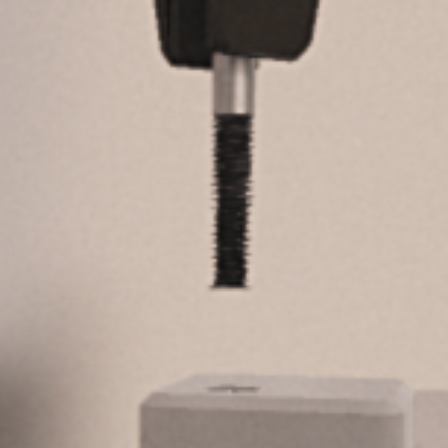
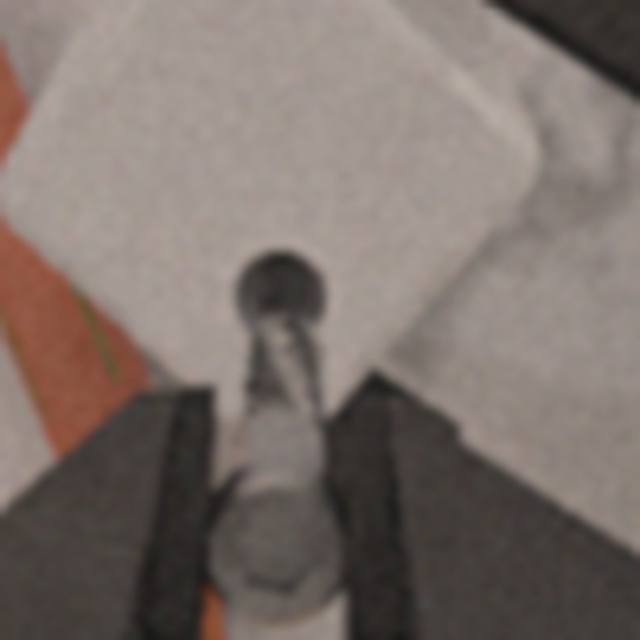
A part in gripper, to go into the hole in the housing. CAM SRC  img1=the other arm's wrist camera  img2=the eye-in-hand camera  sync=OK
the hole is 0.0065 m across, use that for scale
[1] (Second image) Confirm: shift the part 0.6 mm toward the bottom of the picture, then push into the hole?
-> No. That move goes the wrong way. Shift the part 0.6 mm toward the top of the picture. Then slide it straight in.
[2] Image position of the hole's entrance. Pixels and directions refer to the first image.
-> [231, 388]
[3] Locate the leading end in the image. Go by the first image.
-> [230, 289]
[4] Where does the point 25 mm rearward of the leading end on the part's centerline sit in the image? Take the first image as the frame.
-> [234, 66]
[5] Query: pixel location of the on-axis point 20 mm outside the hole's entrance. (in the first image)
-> [234, 210]
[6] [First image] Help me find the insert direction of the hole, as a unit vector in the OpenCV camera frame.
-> [-0.02, 1.00, -0.02]
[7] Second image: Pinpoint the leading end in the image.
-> [285, 352]
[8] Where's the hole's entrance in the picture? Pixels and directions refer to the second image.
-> [280, 297]
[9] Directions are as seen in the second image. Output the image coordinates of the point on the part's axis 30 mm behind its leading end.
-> [278, 512]
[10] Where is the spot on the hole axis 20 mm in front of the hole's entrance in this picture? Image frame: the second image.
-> [276, 383]
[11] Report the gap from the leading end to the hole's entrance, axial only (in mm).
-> 11.2 mm
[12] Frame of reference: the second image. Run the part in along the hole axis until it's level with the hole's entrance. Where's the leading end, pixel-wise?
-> [286, 305]
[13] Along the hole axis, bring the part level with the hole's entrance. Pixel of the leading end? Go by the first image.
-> [228, 389]
